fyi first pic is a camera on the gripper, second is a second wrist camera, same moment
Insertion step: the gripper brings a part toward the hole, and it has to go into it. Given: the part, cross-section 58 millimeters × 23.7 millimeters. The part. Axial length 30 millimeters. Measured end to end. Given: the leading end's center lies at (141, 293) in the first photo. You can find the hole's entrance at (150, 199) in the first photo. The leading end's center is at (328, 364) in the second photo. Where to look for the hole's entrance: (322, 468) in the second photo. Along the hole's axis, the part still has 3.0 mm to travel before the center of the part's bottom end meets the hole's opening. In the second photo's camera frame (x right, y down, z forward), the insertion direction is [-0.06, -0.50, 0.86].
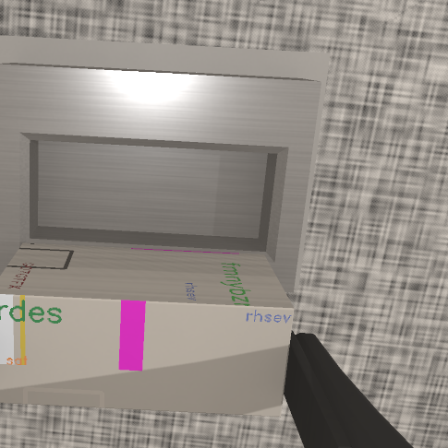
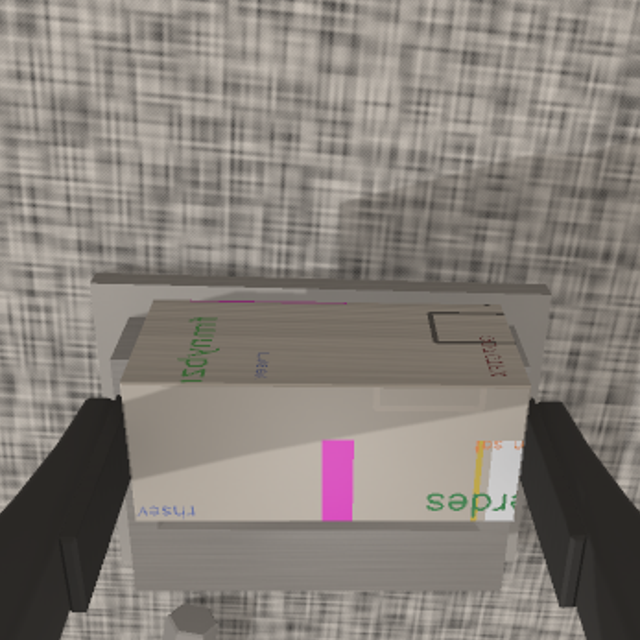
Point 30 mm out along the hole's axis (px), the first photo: (149, 238)
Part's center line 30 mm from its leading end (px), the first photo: (138, 357)
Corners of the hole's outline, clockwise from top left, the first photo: (28, 141), (279, 155), (267, 254), (27, 241)
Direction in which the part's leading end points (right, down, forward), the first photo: [0.02, -0.26, 0.97]
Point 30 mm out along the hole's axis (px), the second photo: (320, 568)
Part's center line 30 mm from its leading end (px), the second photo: (328, 455)
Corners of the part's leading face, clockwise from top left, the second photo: (153, 298), (500, 303), (487, 424), (165, 422)
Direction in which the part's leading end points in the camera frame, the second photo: [-0.06, -0.50, 0.86]
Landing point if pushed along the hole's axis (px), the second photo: (329, 357)
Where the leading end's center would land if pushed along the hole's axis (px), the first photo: (141, 288)

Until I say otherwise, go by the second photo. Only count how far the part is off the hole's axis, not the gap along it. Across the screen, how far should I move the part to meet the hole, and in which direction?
1.0 mm to the left

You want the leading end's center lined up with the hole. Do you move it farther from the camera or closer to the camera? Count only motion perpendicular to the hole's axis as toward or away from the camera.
Farther

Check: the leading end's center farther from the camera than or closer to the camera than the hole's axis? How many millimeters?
Closer, 23.4 mm

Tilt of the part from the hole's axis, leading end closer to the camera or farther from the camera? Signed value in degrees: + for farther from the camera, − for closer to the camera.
0
